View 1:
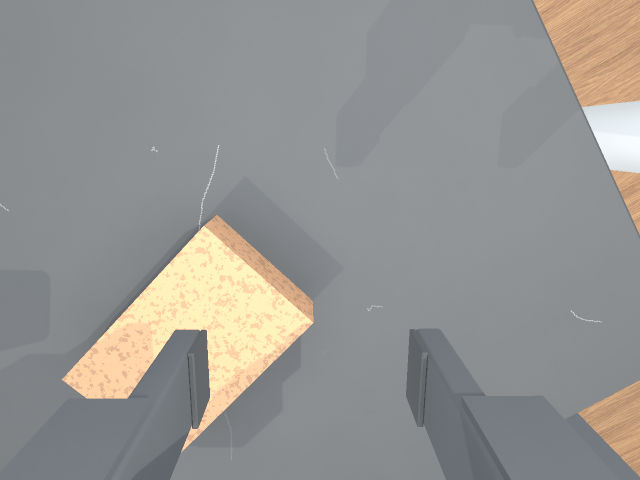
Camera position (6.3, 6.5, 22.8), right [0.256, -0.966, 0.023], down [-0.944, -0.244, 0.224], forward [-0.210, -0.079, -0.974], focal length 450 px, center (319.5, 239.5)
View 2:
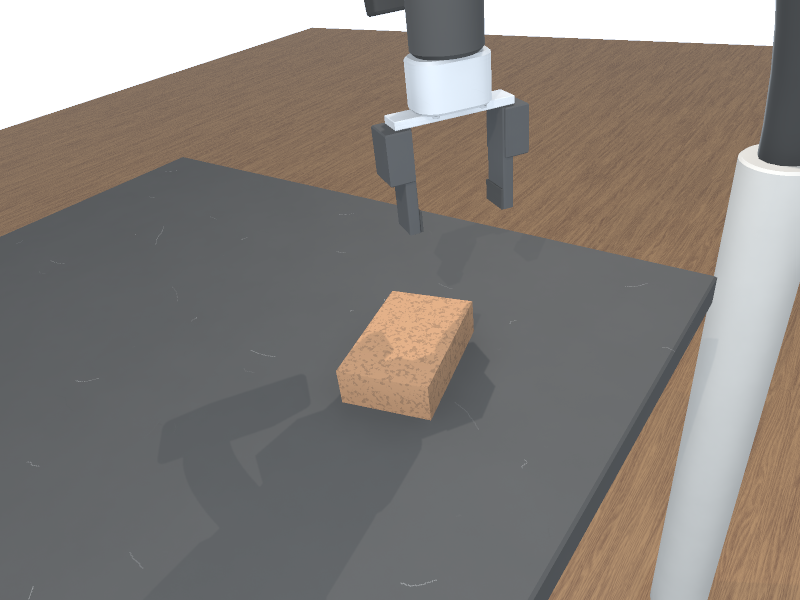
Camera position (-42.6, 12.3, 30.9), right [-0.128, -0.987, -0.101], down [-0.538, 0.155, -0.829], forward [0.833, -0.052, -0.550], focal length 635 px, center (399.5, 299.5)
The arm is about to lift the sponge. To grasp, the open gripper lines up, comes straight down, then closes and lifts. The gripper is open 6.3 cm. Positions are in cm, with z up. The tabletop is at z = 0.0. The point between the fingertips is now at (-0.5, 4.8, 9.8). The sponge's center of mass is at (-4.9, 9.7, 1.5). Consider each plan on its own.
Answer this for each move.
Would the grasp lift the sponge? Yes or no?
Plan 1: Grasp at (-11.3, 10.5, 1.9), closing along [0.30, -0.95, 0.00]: No
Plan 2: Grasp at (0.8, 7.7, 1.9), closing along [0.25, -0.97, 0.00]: No
